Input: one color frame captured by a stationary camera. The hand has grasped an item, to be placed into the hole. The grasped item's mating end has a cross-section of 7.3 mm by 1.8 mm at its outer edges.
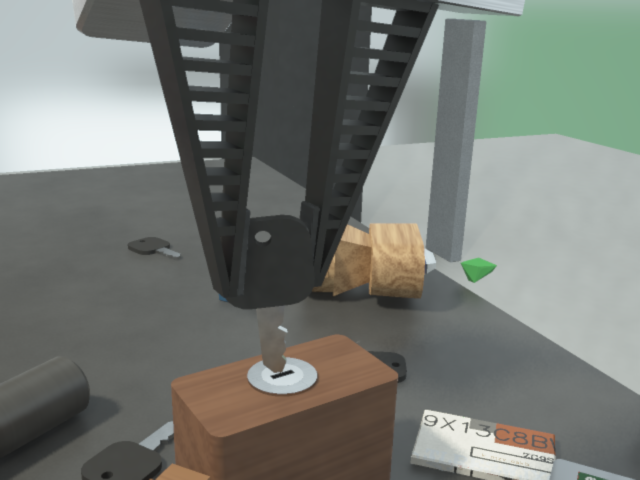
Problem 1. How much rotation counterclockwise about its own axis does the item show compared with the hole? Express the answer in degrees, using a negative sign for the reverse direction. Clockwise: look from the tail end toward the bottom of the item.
-26.8
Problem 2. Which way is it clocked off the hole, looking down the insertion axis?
Clockwise
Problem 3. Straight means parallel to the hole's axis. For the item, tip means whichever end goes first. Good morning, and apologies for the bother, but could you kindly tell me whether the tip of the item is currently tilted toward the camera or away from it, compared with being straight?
Away
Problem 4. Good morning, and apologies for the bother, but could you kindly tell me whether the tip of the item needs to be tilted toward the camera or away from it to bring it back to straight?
Toward
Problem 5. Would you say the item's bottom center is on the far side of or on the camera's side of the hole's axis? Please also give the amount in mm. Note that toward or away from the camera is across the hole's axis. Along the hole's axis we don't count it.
camera's side, 33.9 mm
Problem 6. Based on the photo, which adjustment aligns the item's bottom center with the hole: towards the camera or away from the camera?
away
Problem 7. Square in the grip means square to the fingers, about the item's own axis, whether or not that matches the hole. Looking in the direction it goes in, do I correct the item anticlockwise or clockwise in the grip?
anticlockwise
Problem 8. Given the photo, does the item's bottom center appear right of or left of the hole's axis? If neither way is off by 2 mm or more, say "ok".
ok
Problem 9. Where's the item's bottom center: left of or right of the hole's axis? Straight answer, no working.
left
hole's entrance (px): (282, 374)
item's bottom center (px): (278, 370)
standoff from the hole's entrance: 21.3 mm
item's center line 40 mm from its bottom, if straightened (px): (279, 224)
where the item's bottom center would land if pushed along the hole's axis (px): (277, 439)
